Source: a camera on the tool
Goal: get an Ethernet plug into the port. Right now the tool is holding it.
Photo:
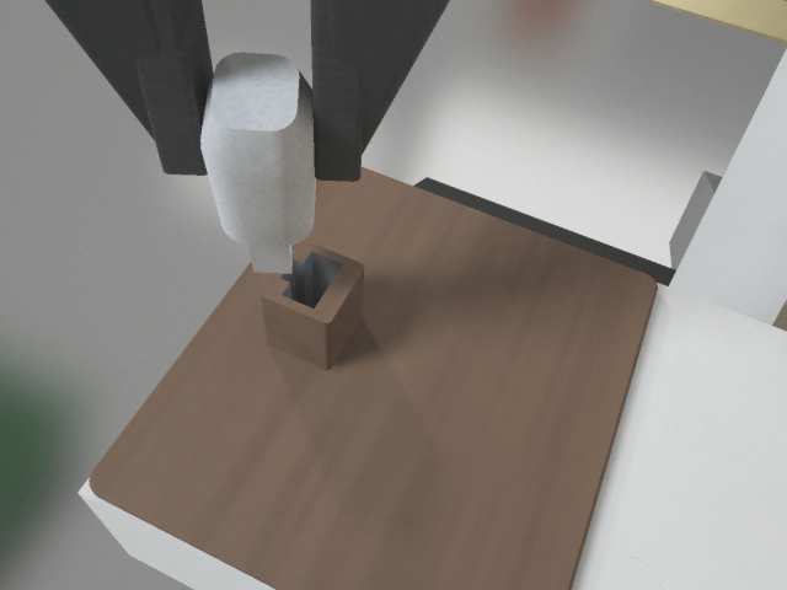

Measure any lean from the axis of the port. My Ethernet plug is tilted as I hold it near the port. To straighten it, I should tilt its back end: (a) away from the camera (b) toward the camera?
a

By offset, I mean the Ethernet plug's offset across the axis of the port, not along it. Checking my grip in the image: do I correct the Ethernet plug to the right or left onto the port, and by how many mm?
Right, 6.4 mm

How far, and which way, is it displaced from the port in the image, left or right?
6.4 mm left

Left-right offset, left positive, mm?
6.4 mm

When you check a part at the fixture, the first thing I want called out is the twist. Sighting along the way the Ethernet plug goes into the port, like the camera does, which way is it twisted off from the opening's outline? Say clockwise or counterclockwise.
counterclockwise

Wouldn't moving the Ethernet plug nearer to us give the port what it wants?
Yes
